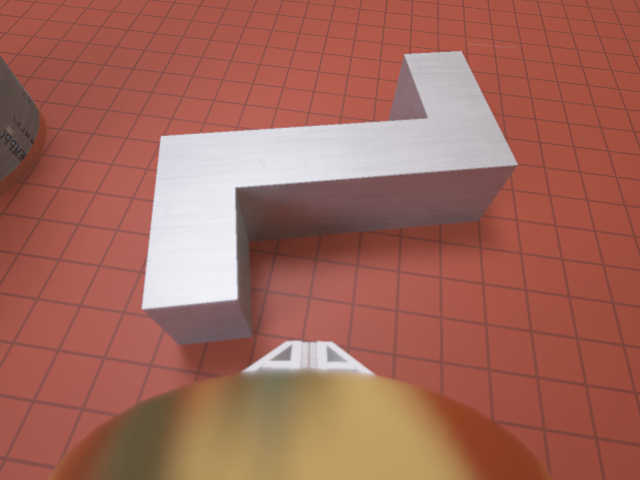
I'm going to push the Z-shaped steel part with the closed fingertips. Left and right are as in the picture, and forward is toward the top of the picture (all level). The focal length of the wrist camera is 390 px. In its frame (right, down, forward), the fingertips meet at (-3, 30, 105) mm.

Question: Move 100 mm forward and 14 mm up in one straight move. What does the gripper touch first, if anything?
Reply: The Z-shaped steel part

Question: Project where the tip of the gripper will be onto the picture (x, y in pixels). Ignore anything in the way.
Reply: (312, 67)

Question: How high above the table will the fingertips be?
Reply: 26 mm

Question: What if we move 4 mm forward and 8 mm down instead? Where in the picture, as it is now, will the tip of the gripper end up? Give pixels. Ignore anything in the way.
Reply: (309, 343)

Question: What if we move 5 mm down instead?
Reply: (309, 354)
